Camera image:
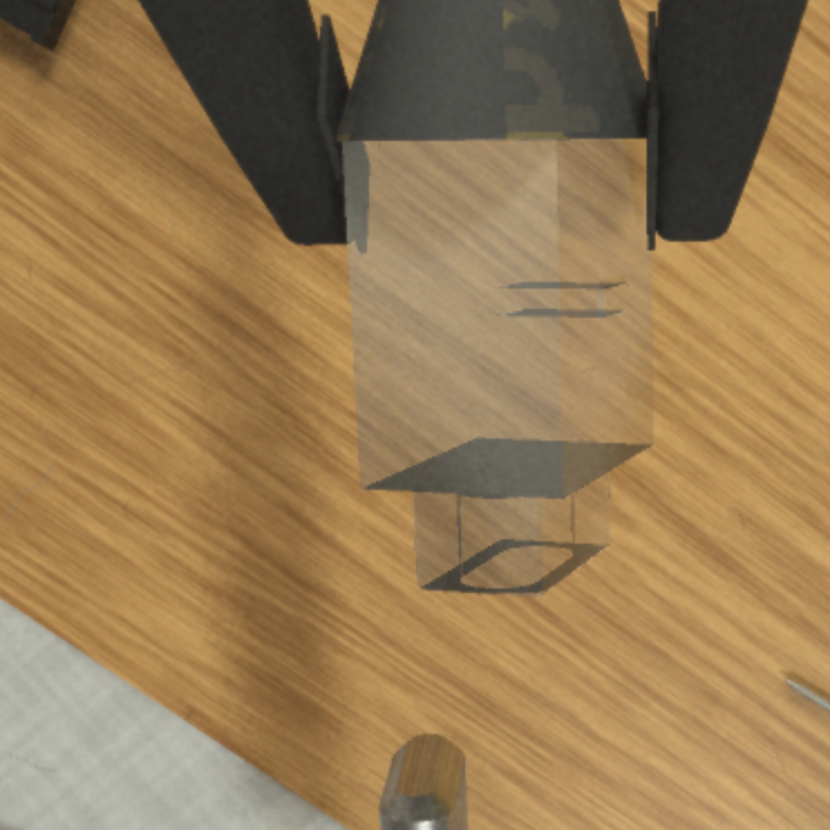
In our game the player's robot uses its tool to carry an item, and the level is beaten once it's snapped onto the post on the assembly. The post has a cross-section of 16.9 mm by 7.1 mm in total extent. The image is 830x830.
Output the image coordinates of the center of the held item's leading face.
(518, 566)
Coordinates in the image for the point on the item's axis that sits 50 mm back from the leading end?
(503, 19)
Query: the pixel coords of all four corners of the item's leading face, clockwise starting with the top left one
(413, 590), (499, 538), (613, 544), (540, 598)
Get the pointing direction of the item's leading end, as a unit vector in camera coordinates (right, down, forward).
[0.01, 0.97, 0.26]
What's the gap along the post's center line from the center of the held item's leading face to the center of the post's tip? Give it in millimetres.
16.5 mm
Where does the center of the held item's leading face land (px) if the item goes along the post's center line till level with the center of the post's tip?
(524, 722)
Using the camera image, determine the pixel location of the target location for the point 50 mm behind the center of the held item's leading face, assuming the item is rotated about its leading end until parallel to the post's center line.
(500, 18)
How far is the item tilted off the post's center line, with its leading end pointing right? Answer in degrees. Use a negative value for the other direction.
-1
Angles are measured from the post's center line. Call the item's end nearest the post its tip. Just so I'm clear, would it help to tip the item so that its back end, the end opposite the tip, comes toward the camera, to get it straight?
Yes
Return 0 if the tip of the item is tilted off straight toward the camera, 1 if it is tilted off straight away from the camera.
0
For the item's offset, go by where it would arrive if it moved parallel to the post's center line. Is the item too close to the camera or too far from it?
Too far
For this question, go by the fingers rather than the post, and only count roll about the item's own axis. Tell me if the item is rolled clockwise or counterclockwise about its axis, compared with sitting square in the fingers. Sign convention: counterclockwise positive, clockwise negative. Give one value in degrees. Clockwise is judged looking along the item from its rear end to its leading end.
-17
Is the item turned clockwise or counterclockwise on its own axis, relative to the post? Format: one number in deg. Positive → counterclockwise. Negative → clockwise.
-17
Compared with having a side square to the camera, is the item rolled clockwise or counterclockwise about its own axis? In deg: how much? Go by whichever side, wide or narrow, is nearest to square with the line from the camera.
Clockwise, 20°
